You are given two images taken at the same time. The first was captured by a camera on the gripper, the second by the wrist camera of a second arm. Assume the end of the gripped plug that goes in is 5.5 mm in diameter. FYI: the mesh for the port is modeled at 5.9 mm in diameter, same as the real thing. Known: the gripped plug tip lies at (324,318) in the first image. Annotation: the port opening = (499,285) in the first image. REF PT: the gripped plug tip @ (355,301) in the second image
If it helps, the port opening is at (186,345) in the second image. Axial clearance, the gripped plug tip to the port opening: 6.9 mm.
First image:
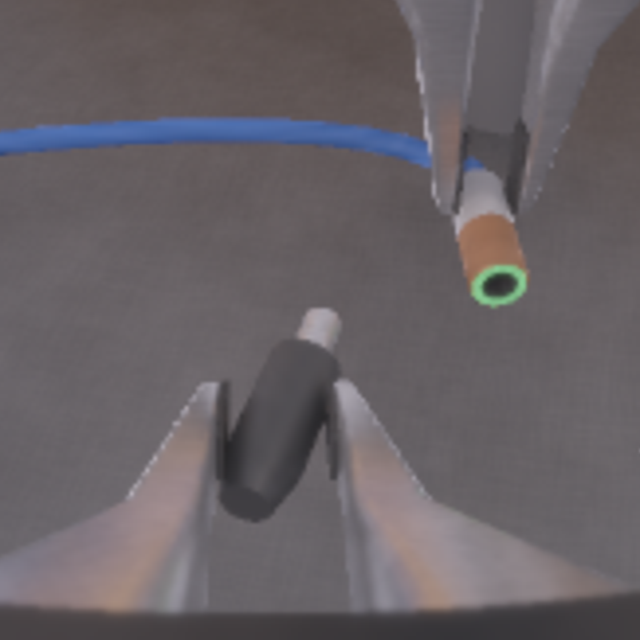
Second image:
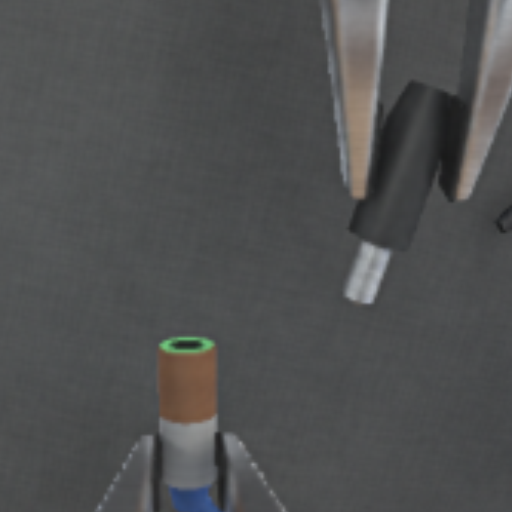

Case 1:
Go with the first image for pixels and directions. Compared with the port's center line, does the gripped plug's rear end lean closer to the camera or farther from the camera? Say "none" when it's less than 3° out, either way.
Closer

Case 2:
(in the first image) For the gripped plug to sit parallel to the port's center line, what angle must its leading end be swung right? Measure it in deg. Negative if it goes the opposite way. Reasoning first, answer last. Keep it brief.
Leading end at (324,318)
30 mm back along its center line: (262,464)
If it were straight, that would be at (333,485)
The difference has a component of 64.8 px left
At about 7.88 px/mm, that's 64.8 / 7.88 = 8.2 mm
Its rear end leans asin(8.2 / 30) = 16° that way, so its leading end points right
Answer: -16

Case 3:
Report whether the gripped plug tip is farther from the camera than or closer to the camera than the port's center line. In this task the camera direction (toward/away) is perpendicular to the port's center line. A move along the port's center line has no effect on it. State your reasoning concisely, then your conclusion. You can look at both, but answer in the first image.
The first image: leading end at (324,318), port at (499,285)
The second image: leading end at (355,301), port at (186,345)
Let g be the gap along the axis, d the offset away from the first image's camera, and s the offset to the right in the first image
s ≈ -27.1 mm
In the first image it looks -1.6 mm out along the axis: 0.72 g + 0.69 d + 0.09 s = -1.6
In the second image it looks 6.5 mm out along the axis: 0.96 g + 0.28 d - 0.06 s = 6.5
Solving: g = 6.8 mm, d = -5.9 mm
Answer: Closer
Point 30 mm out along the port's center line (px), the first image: (536,437)
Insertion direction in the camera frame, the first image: [0.00, -0.60, 0.80]
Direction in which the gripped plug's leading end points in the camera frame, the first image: [0.30, -0.50, 0.81]
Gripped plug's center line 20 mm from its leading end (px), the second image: (396,186)
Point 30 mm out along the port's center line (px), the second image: (183,160)
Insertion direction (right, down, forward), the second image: [0.02, 0.98, 0.21]
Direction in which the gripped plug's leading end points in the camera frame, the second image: [-0.28, 0.91, 0.29]
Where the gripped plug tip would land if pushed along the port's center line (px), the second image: (353,342)
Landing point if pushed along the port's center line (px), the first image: (322,286)

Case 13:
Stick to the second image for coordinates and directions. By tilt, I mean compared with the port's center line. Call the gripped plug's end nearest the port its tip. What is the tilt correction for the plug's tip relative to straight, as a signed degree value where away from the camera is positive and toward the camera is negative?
-4°

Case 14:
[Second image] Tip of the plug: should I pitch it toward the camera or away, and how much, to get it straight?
Toward, 4°
